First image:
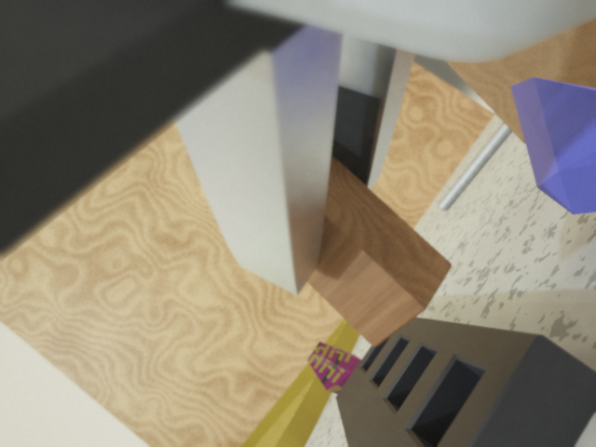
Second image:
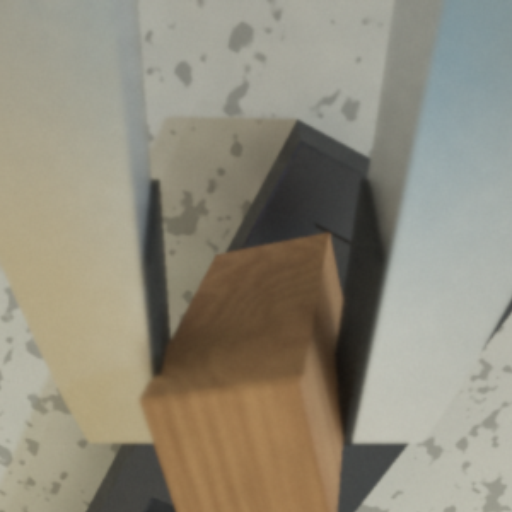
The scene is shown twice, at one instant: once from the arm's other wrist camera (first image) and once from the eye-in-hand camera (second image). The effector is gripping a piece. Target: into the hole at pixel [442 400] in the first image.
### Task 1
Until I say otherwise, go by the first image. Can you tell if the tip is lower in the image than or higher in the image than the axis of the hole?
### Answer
Higher
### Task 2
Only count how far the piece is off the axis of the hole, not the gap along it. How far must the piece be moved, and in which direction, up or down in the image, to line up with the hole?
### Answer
10.2 mm down
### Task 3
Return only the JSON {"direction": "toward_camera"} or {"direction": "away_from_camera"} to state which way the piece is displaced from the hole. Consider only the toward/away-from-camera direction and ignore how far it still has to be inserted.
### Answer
{"direction": "toward_camera"}
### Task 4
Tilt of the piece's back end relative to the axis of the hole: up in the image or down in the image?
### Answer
Up
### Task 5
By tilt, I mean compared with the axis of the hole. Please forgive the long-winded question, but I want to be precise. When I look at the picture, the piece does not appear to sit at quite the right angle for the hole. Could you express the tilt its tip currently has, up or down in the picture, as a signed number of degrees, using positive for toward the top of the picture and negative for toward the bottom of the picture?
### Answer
-8°
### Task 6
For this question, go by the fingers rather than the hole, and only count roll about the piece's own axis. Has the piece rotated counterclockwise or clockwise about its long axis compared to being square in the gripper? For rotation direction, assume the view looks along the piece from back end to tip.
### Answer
Counterclockwise
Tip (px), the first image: x=414, y=306
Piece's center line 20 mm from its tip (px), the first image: x=331, y=228
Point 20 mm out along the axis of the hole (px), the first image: x=348, y=330
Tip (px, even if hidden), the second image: x=284, y=296
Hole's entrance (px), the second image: x=335, y=300
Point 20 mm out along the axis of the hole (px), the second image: x=348, y=370
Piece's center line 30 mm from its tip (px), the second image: x=251, y=415
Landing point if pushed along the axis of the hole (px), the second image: x=281, y=255
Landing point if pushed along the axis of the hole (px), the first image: x=479, y=353
